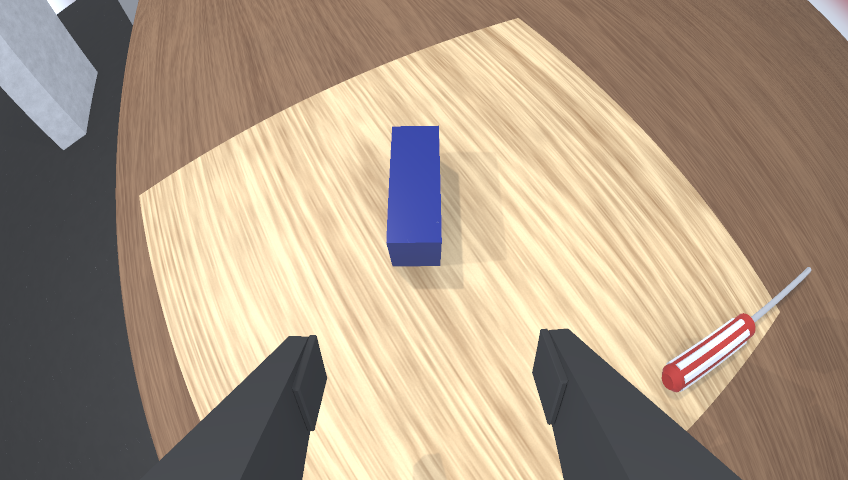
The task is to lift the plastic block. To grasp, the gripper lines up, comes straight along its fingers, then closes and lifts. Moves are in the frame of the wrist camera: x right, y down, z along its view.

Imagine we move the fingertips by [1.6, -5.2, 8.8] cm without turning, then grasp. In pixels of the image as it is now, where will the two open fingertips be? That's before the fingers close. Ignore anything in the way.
[403, 192] and [517, 190]

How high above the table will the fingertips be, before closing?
1.8 cm

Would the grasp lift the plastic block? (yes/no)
no
